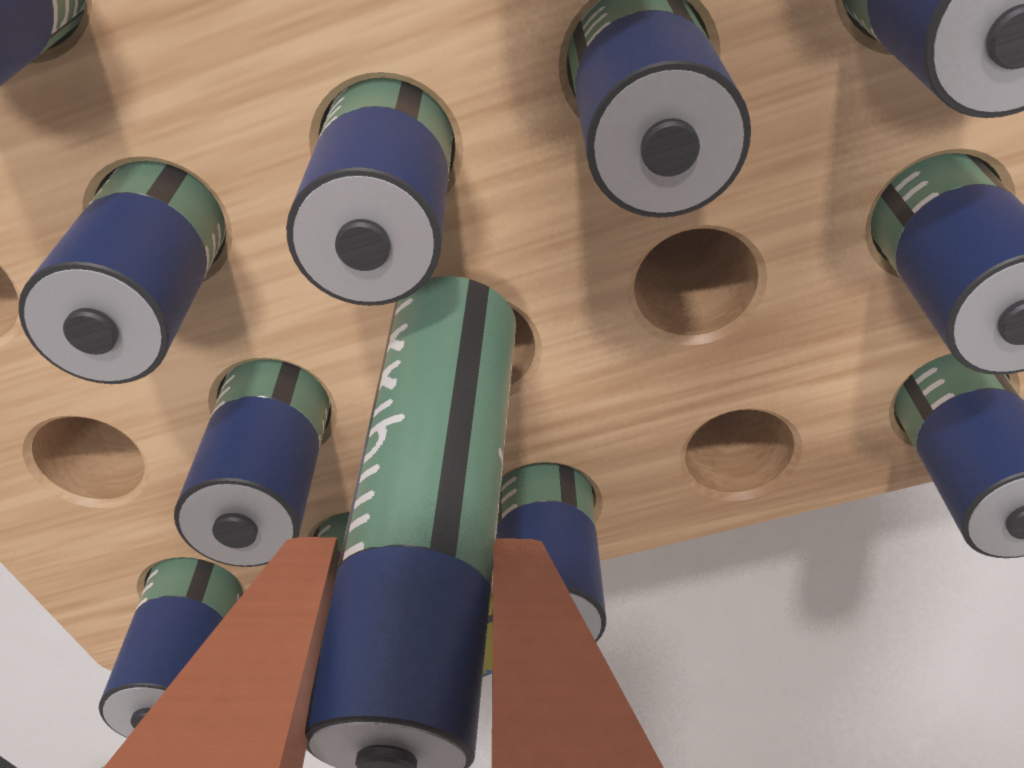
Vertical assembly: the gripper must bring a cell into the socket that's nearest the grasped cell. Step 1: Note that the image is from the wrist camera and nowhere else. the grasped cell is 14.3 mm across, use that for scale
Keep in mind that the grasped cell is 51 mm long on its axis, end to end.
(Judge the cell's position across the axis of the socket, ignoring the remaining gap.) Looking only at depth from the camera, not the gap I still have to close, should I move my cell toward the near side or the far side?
Toward the far side.
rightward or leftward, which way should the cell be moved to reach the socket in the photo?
rightward
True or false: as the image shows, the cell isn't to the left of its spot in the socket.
False
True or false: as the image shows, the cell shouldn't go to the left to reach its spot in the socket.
True
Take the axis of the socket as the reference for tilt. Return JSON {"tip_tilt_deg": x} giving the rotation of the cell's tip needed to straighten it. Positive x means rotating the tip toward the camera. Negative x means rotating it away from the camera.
{"tip_tilt_deg": -13}
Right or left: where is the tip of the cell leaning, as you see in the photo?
right
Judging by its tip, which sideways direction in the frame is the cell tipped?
Right
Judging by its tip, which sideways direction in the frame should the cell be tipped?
Left
